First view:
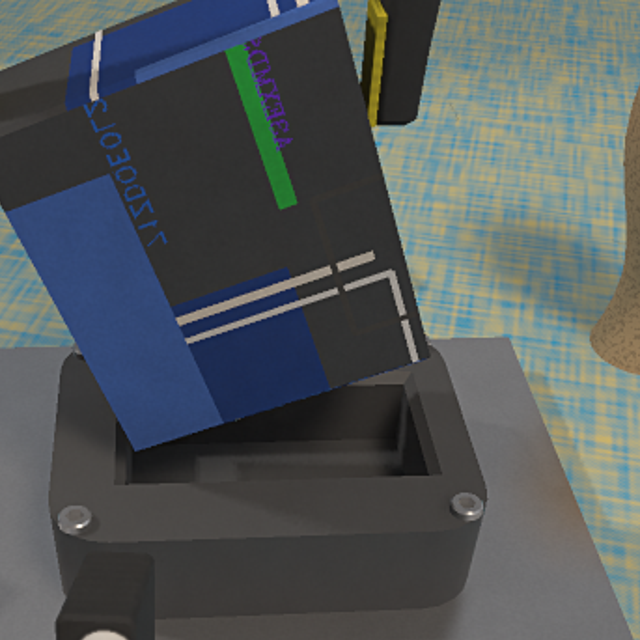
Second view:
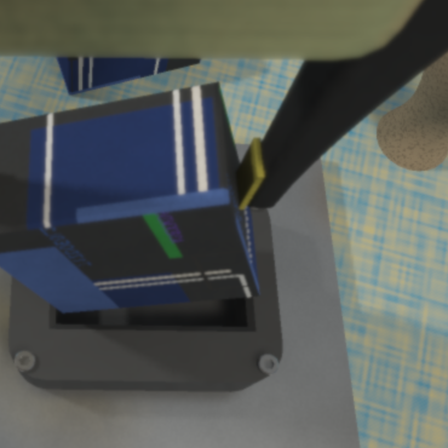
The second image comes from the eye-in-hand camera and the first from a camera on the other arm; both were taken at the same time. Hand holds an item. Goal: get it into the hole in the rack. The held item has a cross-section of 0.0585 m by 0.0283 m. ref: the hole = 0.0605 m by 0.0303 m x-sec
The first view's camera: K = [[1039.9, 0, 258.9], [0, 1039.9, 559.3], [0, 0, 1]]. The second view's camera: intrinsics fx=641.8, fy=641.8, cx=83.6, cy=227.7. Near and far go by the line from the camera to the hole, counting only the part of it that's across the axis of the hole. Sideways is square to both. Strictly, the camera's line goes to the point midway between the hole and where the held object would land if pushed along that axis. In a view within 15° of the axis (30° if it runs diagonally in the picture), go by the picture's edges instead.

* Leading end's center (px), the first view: (274, 366)
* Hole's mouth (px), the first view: (272, 424)
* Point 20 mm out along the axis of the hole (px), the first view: (276, 343)
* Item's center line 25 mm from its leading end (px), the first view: (231, 258)
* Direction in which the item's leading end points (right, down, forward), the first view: [0.32, 0.66, 0.68]
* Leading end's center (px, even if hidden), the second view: (155, 260)
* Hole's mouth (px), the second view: (151, 277)
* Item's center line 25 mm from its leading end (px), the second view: (133, 229)
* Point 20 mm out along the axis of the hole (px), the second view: (158, 257)
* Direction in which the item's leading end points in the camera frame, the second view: [0.33, 0.37, 0.87]
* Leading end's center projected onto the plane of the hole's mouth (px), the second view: (150, 273)
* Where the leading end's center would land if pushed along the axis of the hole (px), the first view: (271, 420)

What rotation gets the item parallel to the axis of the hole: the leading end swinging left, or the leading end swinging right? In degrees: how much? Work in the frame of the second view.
19° left

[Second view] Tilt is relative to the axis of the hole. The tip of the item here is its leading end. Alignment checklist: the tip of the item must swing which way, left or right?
left

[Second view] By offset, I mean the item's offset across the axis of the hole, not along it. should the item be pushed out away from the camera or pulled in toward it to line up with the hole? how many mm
pulled in toward the camera, 1.1 mm

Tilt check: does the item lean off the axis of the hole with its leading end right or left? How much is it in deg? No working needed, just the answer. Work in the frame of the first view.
20° right

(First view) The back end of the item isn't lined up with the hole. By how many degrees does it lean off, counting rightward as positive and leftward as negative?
-20°
